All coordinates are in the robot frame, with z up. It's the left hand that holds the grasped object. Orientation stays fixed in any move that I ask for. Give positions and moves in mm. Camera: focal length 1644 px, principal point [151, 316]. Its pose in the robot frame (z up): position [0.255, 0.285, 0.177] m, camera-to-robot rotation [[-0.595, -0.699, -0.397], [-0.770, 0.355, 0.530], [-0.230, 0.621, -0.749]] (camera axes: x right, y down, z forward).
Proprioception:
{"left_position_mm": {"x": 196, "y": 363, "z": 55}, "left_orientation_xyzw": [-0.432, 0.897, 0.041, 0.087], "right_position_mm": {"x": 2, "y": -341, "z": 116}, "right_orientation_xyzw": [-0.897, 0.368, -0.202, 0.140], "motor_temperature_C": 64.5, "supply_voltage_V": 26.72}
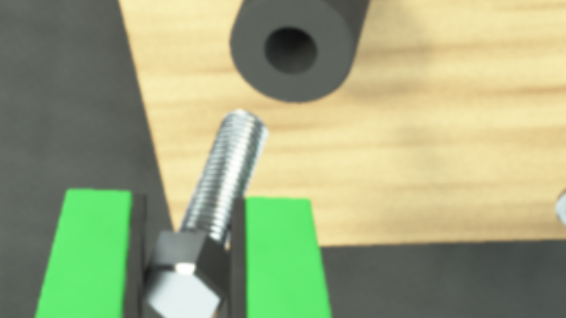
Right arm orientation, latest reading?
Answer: [-0.897, 0.368, -0.202, 0.140]
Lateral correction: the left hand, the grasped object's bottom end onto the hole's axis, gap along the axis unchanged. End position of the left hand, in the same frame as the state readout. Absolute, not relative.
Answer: {"x": 196, "y": 360, "z": 55}
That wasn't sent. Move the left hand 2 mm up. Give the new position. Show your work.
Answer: Now at {"x": 196, "y": 363, "z": 55}
Move by {"x": 0, "y": 0, "z": 2}
x: 196 + 0 = 196
y: 363 + 0 = 363
z: 55 + 2 = 57
=> {"x": 196, "y": 363, "z": 57}
